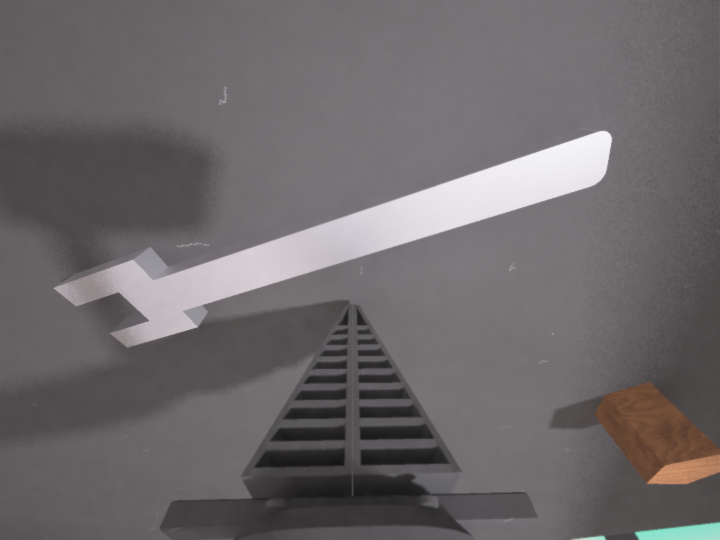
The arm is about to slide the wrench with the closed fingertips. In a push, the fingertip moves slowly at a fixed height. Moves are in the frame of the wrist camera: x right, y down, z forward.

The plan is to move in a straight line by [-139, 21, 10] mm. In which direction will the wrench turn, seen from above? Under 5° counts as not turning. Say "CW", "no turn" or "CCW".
no turn

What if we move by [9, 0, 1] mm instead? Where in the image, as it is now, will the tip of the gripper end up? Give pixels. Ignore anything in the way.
[369, 314]
